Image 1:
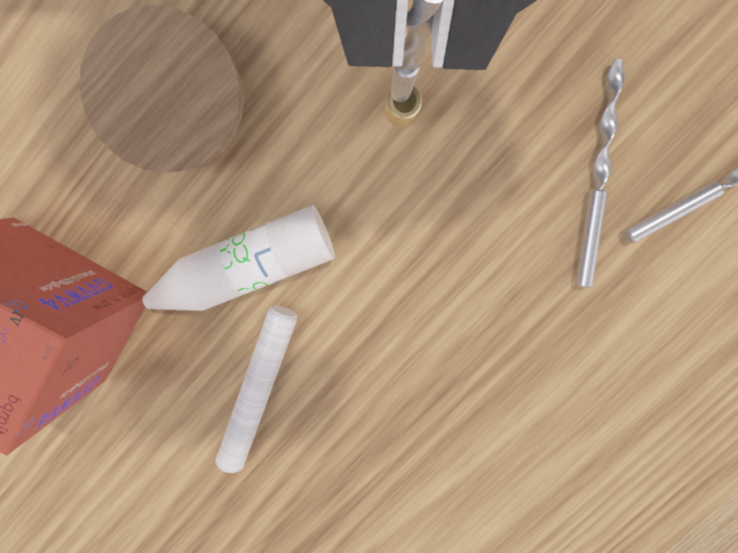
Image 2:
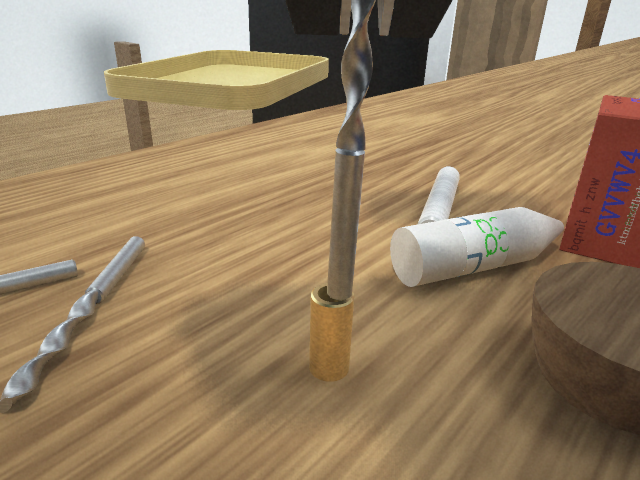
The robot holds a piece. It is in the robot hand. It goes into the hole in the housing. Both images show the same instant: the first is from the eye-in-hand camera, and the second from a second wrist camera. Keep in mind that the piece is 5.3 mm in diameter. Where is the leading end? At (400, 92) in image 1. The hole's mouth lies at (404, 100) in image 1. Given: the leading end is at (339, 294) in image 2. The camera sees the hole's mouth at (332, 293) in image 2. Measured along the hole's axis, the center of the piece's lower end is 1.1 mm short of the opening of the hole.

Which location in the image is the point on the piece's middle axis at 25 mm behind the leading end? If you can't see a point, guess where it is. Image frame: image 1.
(405, 71)
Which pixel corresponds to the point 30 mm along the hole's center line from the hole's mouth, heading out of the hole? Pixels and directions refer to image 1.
(414, 77)
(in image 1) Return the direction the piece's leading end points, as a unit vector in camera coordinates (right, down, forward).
[0.01, -0.18, 0.98]
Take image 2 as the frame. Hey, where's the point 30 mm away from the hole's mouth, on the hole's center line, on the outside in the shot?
(339, 158)
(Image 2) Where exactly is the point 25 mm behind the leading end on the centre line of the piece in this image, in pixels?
(347, 182)
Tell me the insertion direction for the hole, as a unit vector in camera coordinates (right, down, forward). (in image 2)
[-0.03, 0.89, 0.46]
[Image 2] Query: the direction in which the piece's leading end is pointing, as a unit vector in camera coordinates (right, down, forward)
[-0.05, 0.88, 0.47]
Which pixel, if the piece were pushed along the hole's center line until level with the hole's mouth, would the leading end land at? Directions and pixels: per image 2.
(339, 298)
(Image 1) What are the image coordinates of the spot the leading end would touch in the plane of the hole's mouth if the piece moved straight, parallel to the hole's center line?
(400, 93)
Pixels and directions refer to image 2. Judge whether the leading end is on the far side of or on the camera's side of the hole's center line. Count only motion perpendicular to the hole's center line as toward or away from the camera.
Camera's side
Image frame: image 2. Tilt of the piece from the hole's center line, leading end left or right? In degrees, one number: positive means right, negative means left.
-1
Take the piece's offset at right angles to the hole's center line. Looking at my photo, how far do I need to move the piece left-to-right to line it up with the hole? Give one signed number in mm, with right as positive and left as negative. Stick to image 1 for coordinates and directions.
+1 mm
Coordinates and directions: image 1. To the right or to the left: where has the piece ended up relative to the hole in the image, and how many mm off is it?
To the left, 1 mm
